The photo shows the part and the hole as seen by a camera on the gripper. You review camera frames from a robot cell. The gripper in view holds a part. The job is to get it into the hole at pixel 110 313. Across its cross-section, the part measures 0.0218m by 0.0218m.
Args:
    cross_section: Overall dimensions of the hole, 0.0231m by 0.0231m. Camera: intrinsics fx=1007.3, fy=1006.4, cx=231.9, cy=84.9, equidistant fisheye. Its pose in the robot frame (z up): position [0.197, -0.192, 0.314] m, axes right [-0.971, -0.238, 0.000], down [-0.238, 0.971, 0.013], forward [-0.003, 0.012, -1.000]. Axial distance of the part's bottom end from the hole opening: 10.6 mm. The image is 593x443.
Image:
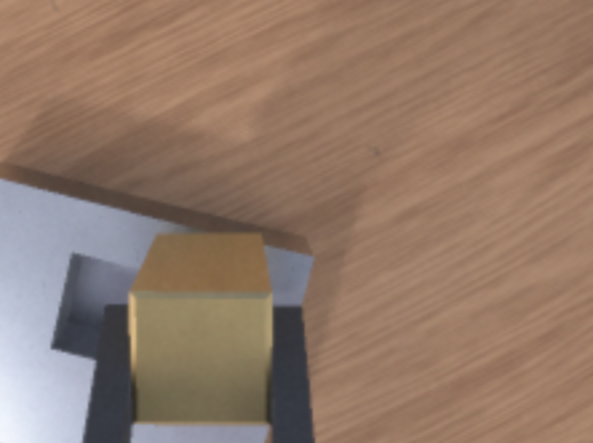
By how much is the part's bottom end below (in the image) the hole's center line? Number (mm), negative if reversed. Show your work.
Tip at (209, 284), hole at (110, 313)
Gap along the axis ≈ 10.6 mm
Pushed straight in, it lands at (210, 274)
Its miss has a component of 40.8 px toward the top of the picture
Scale that way ≈ 4.38 px/mm
Offset = 40.8 / 4.38 = 9.3 mm
Answer: -9.3
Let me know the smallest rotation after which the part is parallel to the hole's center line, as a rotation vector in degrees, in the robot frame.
[0, 0, 0]
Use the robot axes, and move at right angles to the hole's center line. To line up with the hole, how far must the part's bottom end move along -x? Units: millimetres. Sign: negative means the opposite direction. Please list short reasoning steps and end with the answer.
Move right ≈ -22.2 mm, along [-0.97, -0.24, 0.00]
Move toward the bottom of the picture ≈ 9.3 mm, along [-0.24, 0.97, 0.00]
x: -22.2 × -0.97 + 9.3 × -0.24 = 19.3 mm
Answer: -19.3
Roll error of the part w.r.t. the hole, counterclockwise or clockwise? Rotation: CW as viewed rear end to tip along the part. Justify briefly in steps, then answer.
Across its tip, its midline runs from (162, 283) to (256, 284)
Matched to the hole, that would run from (163, 272) to (255, 295)
So it's rolled about 14° counterclockwise
Answer: Counterclockwise
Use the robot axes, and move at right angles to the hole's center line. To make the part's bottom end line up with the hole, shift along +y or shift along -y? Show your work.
Move right ≈ -22.2 mm, along [-0.97, -0.24, 0.00]
Move toward the bottom of the picture ≈ 9.3 mm, along [-0.24, 0.97, 0.00]
y: -22.2 × -0.24 + 9.3 × 0.97 = 14.3 mm
Answer: +y
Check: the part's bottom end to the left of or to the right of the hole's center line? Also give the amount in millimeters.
22.2 mm right
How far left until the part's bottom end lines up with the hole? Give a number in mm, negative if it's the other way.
22.2
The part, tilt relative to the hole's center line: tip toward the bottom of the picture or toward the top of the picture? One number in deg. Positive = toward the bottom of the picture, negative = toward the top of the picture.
0
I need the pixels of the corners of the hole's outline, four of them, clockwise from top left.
(71, 252), (173, 277), (149, 374), (50, 348)
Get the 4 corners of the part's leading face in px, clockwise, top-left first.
(161, 237), (256, 237), (256, 329), (162, 329)
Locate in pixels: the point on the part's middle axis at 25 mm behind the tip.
(206, 312)
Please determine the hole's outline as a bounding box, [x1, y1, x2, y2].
[50, 252, 173, 374]
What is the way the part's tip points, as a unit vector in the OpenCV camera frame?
[0.00, -0.01, 1.00]
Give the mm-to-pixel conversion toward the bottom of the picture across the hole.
4.3
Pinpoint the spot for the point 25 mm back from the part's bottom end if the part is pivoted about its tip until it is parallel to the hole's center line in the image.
(206, 312)
